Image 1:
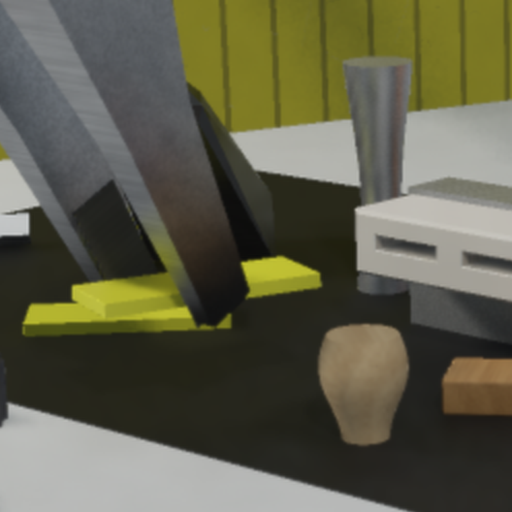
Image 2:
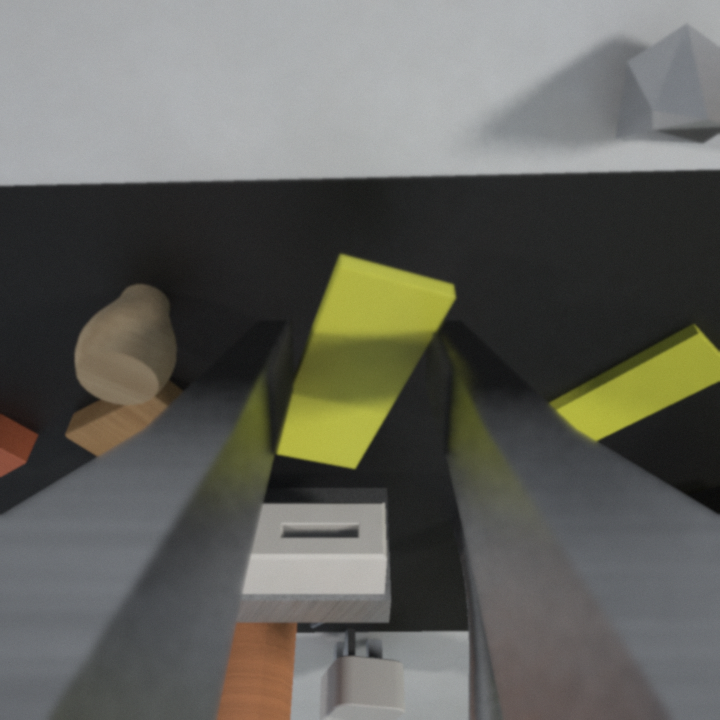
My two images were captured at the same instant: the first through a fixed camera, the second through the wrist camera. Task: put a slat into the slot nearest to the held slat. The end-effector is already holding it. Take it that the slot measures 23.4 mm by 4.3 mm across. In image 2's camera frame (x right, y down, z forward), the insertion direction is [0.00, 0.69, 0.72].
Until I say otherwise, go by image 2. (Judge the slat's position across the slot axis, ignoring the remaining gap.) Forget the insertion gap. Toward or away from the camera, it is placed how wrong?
Too much toward the camera
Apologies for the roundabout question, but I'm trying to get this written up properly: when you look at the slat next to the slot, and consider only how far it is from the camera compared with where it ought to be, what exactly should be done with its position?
Move it farther from the camera
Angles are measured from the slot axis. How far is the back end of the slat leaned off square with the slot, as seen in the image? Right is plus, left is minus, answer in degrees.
18°
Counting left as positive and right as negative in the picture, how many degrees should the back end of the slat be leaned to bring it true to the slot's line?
18°
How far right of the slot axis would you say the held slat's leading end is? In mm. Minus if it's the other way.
-0.1
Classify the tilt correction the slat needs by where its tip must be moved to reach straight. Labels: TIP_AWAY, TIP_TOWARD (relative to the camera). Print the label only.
TIP_TOWARD
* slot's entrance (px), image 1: (405, 248)
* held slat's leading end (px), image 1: (301, 271)
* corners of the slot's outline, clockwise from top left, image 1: (374, 235), (435, 246), (435, 261), (375, 250)
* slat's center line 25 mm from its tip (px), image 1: (217, 283)
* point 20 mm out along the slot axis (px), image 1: (356, 261)
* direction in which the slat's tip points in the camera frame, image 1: [0.85, -0.17, 0.50]
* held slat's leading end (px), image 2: (312, 454)
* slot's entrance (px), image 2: (319, 530)
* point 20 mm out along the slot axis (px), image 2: (316, 495)
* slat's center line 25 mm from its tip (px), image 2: (341, 394)
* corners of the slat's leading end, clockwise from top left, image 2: (268, 440), (354, 456), (354, 469), (267, 452)
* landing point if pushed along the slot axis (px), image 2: (319, 534)
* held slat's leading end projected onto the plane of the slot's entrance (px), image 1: (404, 243)
